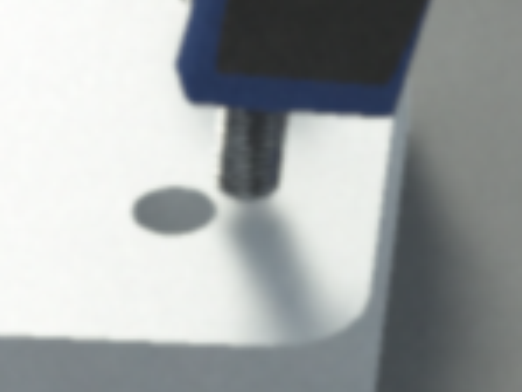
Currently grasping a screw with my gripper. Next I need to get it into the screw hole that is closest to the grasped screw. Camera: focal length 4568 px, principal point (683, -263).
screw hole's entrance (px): (173, 210)
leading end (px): (246, 183)
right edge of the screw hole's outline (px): (217, 209)
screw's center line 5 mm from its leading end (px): (252, 135)
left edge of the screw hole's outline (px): (130, 211)
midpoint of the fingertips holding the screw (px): (262, 31)
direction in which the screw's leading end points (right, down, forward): [-0.14, 0.85, 0.52]
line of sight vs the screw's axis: 53°
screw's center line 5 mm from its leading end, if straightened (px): (246, 134)
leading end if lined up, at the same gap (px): (173, 194)
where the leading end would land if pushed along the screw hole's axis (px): (246, 199)
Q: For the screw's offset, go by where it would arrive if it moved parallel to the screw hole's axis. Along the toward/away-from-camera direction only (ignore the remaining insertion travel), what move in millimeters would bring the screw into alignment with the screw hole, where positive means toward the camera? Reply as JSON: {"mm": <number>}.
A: {"mm": 1.4}
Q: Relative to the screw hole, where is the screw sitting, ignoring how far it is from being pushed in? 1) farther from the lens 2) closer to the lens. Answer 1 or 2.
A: 1
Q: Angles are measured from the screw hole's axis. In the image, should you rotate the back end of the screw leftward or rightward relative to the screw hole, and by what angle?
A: Leftward, 6°
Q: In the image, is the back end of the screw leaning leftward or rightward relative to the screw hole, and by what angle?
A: Rightward, 6°
